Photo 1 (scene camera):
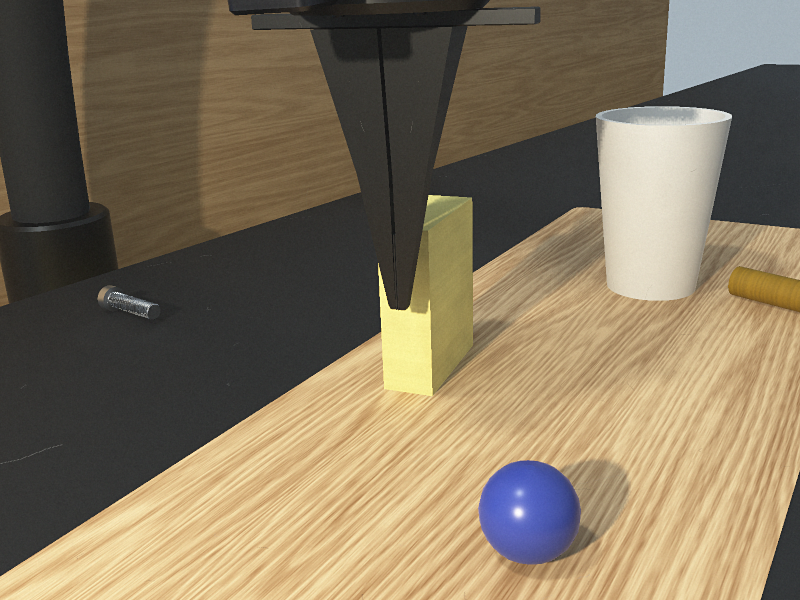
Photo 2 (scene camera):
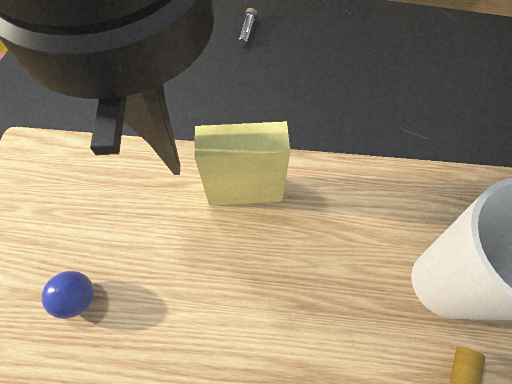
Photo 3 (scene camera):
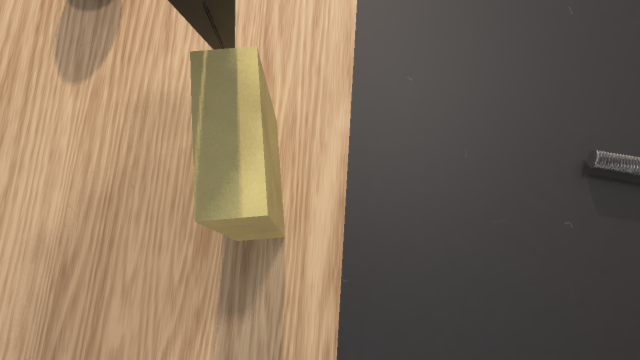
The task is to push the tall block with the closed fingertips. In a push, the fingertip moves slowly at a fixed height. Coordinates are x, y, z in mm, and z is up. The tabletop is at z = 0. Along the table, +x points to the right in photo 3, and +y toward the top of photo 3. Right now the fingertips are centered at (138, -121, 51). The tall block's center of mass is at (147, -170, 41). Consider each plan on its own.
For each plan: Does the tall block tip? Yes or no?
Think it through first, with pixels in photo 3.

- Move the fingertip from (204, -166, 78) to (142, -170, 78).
Center of mass: (245, 159)
Path: (384, 123) to (214, 134)
The push is 78 mm up, and the edge of the base is 13 mm past the center of mass.
Tipping takes table friction over about 0.2, and most tables have more.
Answer: Yes

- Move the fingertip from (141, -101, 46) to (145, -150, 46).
Center of mass: (245, 159)
Path: (235, 16) to (240, 114)
The push is 46 mm up, and the edge of the base is 32 mm past the center of mass.
Tipping takes table friction over about 0.7, and most tables have less.
Answer: No

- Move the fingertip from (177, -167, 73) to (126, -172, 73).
Center of mass: (245, 159)
Path: (309, 130) to (177, 142)
The push is 73 mm up, and the edge of the base is 13 mm past the center of mass.
Tipping takes table friction over about 0.2, and most tables have more.
Answer: Yes

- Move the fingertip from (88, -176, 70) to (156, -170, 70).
Center of mass: (245, 159)
Path: (78, 153) to (257, 138)
The push is 70 mm up, and the edge of the base is 13 mm past the center of mass.
Tipping takes table friction over about 0.2, and most tables have more.
Answer: Yes

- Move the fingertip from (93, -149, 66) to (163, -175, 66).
Center of mass: (245, 159)
Path: (103, 93) to (275, 155)
The push is 66 mm up, and the edge of the base is 15 mm past the center of mass.
Tipping takes table friction over about 0.2, and most tables have more.
Answer: Yes
